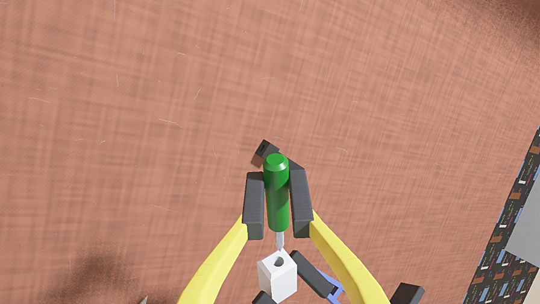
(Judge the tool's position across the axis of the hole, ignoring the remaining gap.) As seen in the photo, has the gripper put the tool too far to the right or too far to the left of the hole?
It has put it too far to the right.

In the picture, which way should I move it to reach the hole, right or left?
left

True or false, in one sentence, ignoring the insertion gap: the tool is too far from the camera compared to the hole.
True, it is too far from the camera.

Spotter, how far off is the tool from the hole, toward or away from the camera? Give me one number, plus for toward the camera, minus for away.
-3 mm
